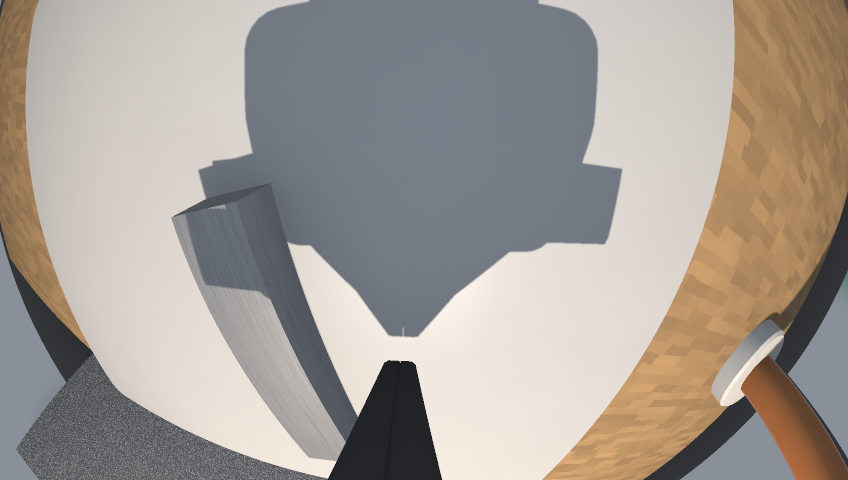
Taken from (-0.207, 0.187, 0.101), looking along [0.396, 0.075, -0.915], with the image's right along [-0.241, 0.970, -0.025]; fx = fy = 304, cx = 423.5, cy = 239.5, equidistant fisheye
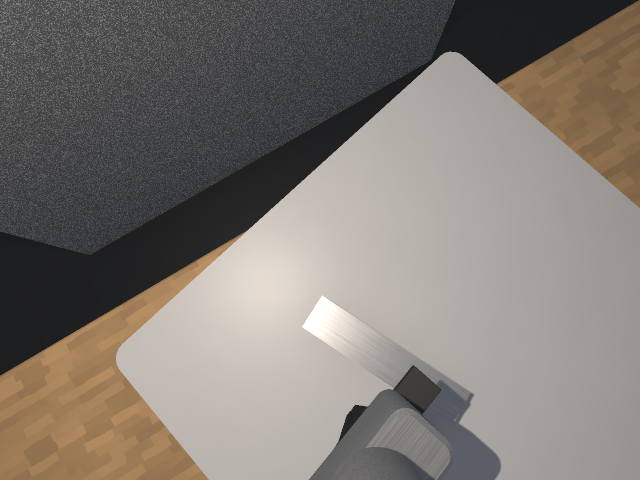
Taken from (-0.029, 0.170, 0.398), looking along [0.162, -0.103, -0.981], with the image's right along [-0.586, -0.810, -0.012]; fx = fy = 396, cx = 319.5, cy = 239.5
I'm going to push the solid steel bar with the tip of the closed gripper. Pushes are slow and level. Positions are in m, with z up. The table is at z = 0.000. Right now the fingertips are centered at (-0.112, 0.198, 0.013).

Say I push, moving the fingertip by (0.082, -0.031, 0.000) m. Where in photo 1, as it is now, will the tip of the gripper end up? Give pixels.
(323, 435)

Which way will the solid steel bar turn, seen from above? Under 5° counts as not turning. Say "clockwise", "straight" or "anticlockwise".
clockwise

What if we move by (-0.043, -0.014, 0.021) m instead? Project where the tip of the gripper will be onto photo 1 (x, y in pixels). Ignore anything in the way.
(373, 307)
